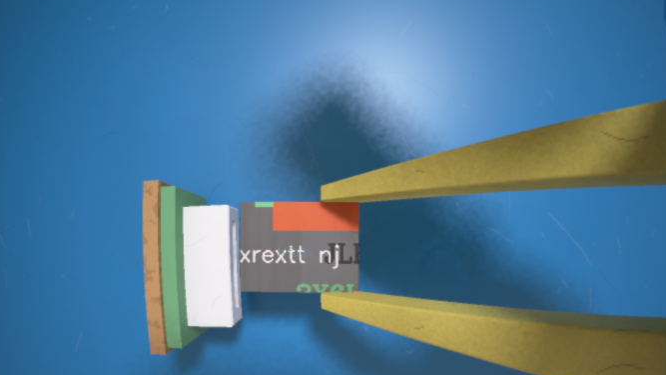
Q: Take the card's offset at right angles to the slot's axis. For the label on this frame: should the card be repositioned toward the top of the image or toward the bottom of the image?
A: Bottom
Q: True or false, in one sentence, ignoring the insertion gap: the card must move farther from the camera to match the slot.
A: True, it must move farther from the camera.
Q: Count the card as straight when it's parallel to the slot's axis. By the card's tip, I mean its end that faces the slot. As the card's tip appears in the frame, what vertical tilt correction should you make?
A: Tip tilted down
